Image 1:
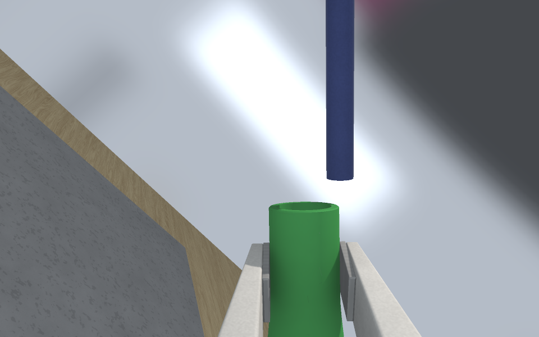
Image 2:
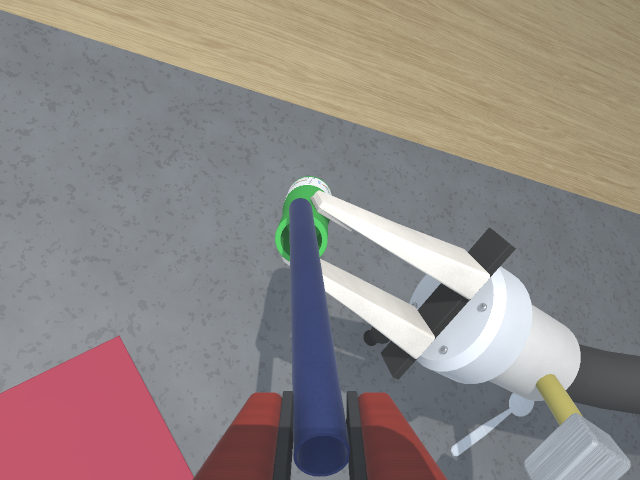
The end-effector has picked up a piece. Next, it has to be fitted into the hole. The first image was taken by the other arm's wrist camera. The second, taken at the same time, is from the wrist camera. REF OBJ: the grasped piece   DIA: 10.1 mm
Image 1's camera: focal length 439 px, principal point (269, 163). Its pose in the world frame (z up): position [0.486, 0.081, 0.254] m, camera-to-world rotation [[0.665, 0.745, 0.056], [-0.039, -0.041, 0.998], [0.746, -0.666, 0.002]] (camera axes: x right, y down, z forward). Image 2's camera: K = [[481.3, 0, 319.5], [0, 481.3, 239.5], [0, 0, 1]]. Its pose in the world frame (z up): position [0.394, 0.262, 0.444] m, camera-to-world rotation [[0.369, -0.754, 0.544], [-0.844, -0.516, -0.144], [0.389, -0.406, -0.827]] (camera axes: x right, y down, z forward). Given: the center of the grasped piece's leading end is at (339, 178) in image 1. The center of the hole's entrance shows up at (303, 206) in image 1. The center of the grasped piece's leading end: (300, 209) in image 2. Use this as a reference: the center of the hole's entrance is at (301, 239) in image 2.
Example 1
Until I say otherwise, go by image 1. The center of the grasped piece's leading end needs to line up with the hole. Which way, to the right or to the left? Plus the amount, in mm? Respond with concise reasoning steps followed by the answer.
Tip at (339, 178), hole at (303, 206)
Gap along the axis ≈ 9.0 mm
Pushed straight in, it lands at (340, 201)
Its miss has a component of 36.5 px to the right
Scale that way ≈ 2.74 px/mm
Offset = 36.5 / 2.74 = 13.3 mm
=> Left, 13.3 mm
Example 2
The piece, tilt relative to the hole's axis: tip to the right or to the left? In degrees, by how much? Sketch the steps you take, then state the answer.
Tip at (339, 178)
50 mm back along its center line: (339, 41)
If it were straight, that would be at (338, 44)
The difference has a component of 1.0 px to the right
At about 2.77 px/mm, that's 1.0 / 2.77 = 0.4 mm
Its back end leans asin(0.4 / 50) = 0° that way
=> 0°
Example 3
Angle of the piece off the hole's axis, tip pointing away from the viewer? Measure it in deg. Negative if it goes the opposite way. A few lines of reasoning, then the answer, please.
Tip at (339, 178)
50 mm back along its center line: (339, 41)
If it were straight, that would be at (338, 44)
The difference has a component of 3.6 px toward the viewer
At about 0.63 px/mm, that's 3.6 / 0.63 = 5.7 mm
Its back end leans asin(5.7 / 50) = 7° that way, so its tip points away from the viewer
=> 7
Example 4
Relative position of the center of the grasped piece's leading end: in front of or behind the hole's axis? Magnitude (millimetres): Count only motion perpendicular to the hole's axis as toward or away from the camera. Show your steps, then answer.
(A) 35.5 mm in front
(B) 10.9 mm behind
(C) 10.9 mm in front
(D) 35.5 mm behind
Image 1: tip at (339, 178), hole at (303, 206)
Image 2: tip at (300, 209), hole at (301, 239)
Let g be the gap along the axis, d the offset away from image 1's camera, and s the offset to the right in image 1
s ≈ 13.3 mm
In image 1 it looks 10.4 mm out along the axis: 0.99 g + 0.14 d - 0.01 s = 10.4
In image 2 it looks -3.0 mm across the axis (right is positive): -0.87 d + 0.49 s = -3.0
Solving: g = 9.1 mm, d = 10.9 mm
=> B
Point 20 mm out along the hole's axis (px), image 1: (302, 150)
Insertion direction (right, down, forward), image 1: [0.02, 1.00, 0.04]
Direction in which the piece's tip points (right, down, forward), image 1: [0.02, 0.99, 0.16]
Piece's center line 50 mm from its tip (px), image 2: (304, 254)
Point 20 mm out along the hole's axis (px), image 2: (298, 254)
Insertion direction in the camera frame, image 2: [0.03, -0.31, 0.95]
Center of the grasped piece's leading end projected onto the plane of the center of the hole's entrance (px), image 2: (301, 204)
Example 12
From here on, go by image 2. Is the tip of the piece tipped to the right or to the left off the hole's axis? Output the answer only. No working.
Left
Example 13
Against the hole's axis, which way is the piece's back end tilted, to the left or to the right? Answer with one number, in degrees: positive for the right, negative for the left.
6
